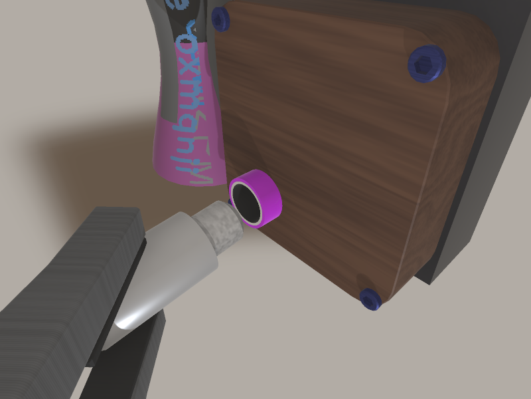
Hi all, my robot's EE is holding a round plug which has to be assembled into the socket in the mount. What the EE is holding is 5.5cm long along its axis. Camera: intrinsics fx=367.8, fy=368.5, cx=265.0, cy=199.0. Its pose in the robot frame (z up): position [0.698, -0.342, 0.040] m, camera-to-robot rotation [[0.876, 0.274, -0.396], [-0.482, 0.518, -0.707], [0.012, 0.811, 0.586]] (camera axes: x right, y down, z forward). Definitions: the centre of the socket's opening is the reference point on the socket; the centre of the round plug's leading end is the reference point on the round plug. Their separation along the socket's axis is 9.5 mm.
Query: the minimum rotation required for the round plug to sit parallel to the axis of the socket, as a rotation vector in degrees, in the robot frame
[-6, -2, 0]
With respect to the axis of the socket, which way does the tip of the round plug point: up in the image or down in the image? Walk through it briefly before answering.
Tip at [233, 216]
30 mm back along its center line: [149, 272]
If it were straight, that would be at [146, 265]
The difference has a component of 8.4 px down in the image
At about 3.69 px/mm, that's 8.4 / 3.69 = 2.3 mm
Its tail end leans asin(2.3 / 30) = 4° that way, so its tip points up in the image
Answer: Up
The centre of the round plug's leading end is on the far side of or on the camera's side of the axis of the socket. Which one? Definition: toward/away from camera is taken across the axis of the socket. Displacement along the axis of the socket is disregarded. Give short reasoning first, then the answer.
Tip at [233, 216], socket at [246, 203]
Gap along the axis ≈ 9.5 mm
Pushed straight in, it lands at [256, 204]
Its miss has a component of 8.9 px towards the camera
Scale that way ≈ 1.53 px/mm
Offset = 8.9 / 1.53 = 5.8 mm
Answer: Camera's side
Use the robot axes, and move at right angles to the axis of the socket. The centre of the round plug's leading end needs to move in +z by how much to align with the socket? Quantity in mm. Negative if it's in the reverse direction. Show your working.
Move down in the image ≈ -1.8 mm, along [0.66, 0.22, 0.72]
Move away from the camera ≈ 5.8 mm, along [-0.68, -0.23, 0.69]
z: -1.8 × 0.72 + 5.8 × 0.69 = 2.7 mm
Answer: 2.7
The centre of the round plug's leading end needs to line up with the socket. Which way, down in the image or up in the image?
Up
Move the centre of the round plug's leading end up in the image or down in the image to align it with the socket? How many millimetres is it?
1.8 mm up
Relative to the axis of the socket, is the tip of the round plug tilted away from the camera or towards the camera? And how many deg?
4 degrees towards
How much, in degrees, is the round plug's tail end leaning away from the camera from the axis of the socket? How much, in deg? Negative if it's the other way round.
4
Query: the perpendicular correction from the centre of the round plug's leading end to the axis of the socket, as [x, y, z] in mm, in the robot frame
[-5.2, -1.7, 2.7]
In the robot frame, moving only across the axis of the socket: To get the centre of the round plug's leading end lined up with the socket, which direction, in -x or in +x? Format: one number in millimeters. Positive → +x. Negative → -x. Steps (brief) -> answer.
Move down in the image ≈ -1.8 mm, along [0.66, 0.22, 0.72]
Move away from the camera ≈ 5.8 mm, along [-0.68, -0.23, 0.69]
x: -1.8 × 0.66 + 5.8 × -0.68 = -5.1 mm
Answer: -5.1
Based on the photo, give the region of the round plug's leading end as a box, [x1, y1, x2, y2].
[223, 203, 243, 230]
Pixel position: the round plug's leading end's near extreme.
[239, 213]
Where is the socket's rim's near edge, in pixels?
[255, 198]
